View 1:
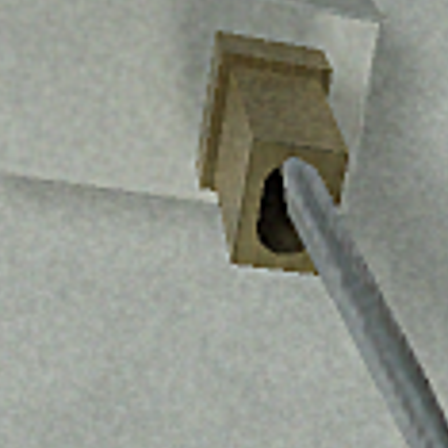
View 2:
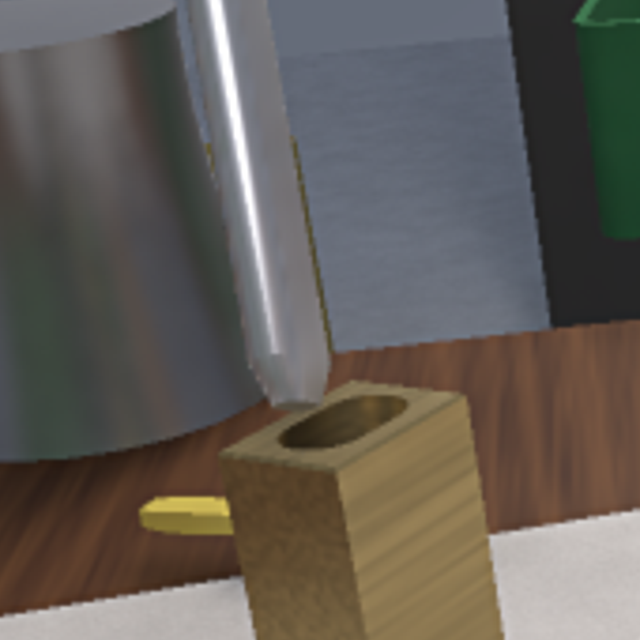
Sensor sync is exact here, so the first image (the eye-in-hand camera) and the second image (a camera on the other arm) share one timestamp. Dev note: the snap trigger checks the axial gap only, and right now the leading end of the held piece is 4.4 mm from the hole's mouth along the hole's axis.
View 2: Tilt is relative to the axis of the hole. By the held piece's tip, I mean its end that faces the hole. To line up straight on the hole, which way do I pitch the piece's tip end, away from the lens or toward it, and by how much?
Away from the lens, 30°

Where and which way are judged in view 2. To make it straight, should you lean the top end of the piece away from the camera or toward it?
toward

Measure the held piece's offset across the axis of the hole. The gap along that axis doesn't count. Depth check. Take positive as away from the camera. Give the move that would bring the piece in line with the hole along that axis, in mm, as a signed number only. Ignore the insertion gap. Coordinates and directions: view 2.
+6.2

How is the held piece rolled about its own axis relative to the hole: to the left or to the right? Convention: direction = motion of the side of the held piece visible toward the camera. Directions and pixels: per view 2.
right

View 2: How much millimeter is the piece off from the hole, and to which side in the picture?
3.9 mm to the left
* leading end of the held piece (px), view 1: (292,173)
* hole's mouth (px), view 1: (290,209)
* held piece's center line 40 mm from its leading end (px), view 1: (403,387)
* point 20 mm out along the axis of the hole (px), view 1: (306,264)
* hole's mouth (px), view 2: (343,421)
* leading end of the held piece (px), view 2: (297,406)
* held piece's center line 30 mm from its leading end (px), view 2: (242,90)
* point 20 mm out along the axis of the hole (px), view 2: (306,218)
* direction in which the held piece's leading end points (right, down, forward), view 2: [0.19, 0.98, -0.08]
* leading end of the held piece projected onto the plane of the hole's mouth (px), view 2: (305,450)
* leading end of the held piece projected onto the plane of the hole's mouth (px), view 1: (289,162)

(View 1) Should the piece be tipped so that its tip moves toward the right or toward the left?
Its tip should move toward the right.

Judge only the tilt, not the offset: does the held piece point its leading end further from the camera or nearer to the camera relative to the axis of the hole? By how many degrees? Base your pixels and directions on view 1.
nearer, 29°

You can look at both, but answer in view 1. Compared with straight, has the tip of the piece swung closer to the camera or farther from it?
closer

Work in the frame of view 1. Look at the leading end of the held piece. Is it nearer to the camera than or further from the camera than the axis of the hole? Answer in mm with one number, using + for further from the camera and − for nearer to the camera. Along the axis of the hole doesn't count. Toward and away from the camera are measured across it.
-7.0

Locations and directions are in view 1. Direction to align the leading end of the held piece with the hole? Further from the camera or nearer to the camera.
further
